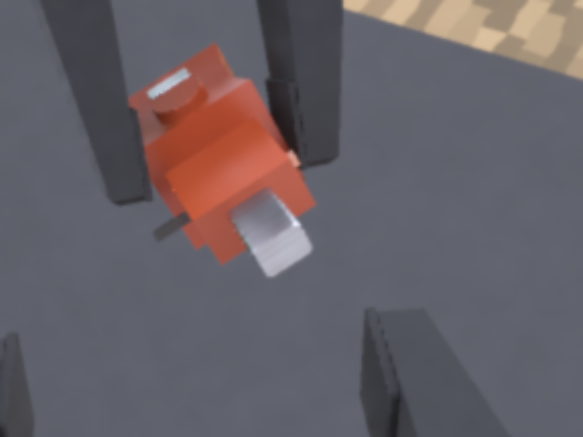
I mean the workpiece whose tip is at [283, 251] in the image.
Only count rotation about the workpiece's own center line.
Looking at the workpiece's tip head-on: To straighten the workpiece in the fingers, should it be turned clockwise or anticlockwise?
Clockwise
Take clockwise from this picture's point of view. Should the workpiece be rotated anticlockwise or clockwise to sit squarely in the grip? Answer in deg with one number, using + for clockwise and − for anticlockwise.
23.2
